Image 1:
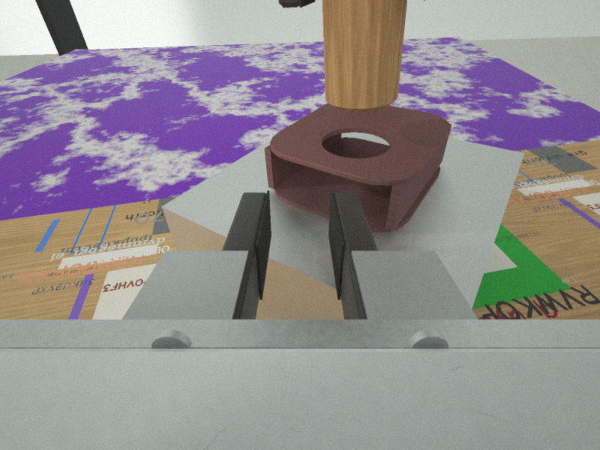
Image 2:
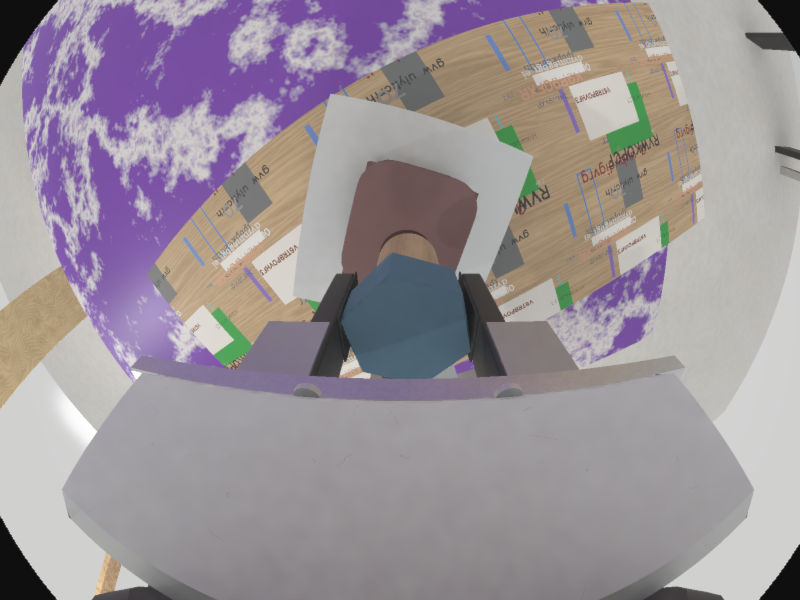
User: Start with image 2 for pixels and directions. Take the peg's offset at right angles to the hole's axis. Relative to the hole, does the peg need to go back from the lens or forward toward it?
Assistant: Back from the lens, 3 mm.

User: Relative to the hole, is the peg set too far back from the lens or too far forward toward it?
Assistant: Too far forward toward the lens, 3 mm.

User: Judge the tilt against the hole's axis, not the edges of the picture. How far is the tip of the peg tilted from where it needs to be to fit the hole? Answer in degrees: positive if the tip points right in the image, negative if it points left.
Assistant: +3°
